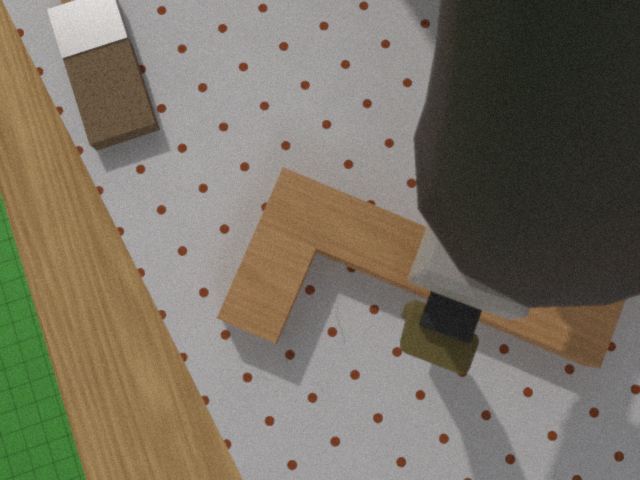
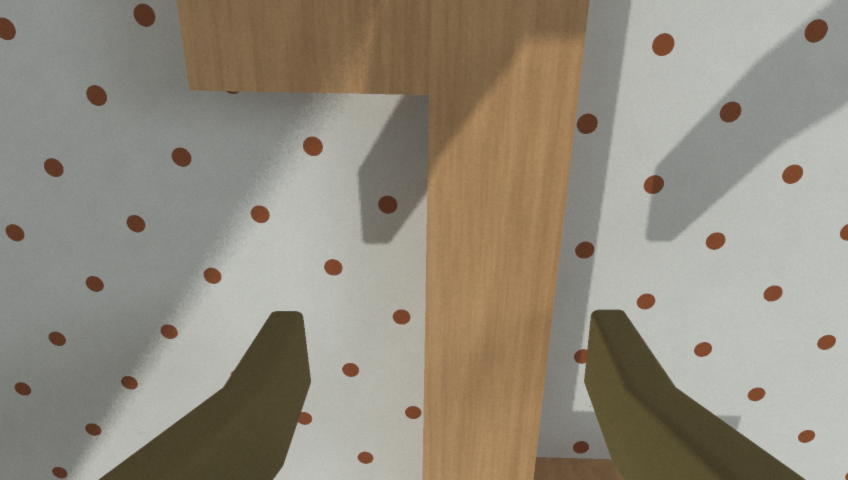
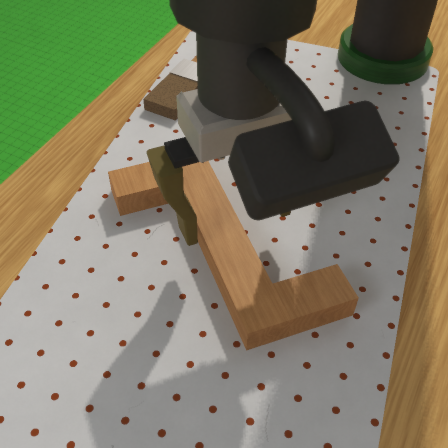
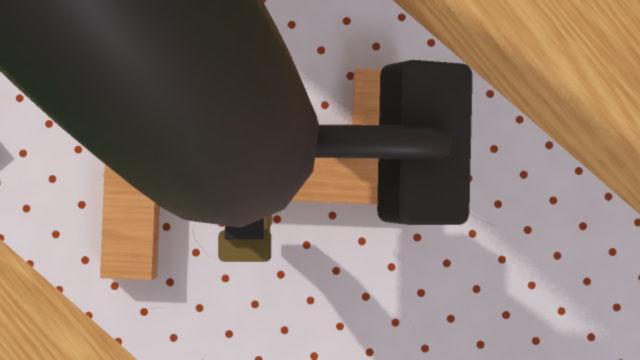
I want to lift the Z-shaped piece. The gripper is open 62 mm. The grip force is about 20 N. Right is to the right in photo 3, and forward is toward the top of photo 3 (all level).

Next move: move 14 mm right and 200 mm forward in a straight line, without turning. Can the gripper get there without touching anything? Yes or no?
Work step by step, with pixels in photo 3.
Path of the gripper's tip: (235, 219) to (248, 58)
Height above the table: 27 mm to 27 mm
Nothing is in the way.
Answer: Yes
